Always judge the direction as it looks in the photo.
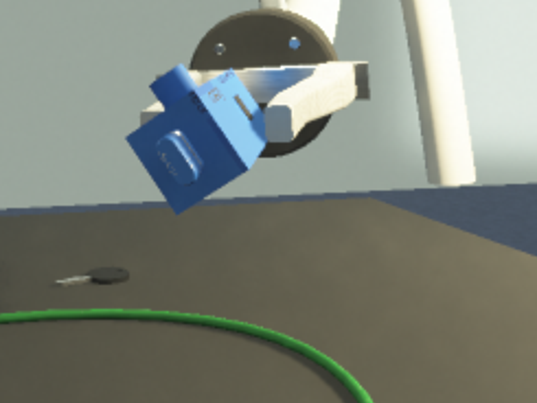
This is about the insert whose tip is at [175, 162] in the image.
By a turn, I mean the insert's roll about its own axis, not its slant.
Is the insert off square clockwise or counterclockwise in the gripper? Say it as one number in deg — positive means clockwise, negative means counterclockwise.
-31
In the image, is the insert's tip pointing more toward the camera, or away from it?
Toward
